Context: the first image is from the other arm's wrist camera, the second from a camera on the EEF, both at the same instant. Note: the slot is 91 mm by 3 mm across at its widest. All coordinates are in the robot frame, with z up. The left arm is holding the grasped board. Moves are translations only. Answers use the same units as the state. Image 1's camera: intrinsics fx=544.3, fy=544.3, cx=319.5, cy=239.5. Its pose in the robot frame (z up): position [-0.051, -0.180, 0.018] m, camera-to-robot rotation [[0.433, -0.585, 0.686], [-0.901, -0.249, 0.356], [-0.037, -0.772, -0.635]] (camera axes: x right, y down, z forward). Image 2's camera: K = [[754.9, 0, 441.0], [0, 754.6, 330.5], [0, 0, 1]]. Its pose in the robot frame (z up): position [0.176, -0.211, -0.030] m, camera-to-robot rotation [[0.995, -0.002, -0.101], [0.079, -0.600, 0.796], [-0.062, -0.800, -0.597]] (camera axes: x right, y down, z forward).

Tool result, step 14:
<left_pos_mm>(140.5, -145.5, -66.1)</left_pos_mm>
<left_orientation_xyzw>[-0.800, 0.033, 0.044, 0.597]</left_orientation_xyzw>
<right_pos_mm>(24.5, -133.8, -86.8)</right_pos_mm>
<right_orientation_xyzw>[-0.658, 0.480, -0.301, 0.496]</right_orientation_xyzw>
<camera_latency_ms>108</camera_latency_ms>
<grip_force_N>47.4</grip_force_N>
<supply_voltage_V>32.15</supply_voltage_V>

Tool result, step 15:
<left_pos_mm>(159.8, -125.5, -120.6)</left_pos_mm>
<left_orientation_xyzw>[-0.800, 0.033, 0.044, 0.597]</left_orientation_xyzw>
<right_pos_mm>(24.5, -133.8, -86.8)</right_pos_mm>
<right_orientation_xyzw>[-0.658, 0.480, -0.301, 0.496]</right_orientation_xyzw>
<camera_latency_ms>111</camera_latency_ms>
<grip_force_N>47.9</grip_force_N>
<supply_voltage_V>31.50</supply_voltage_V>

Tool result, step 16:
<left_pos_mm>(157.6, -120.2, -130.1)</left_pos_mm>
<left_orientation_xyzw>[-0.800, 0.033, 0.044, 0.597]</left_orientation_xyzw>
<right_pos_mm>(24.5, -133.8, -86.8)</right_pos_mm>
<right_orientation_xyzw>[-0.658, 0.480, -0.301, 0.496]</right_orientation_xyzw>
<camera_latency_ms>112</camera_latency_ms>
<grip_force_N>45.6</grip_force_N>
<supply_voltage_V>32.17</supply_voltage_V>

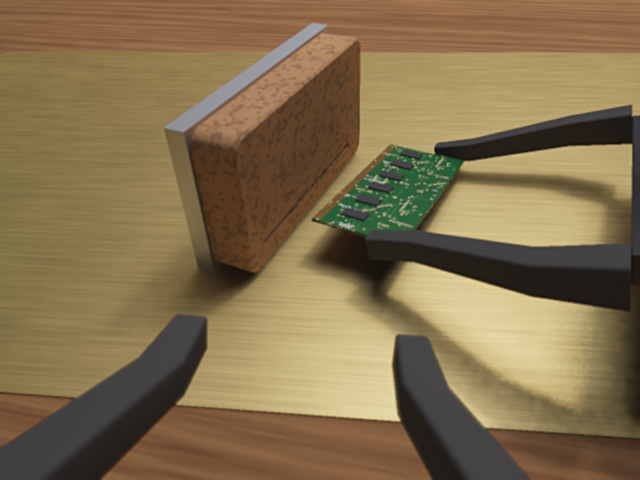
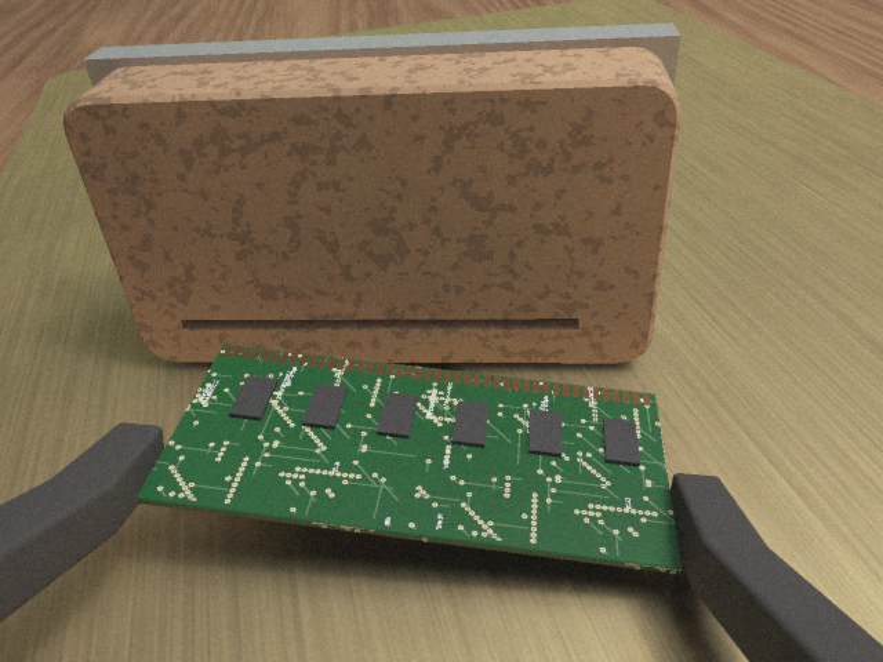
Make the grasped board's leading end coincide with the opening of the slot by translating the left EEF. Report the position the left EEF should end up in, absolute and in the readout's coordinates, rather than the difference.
(142.5, -103.6, -130.5)
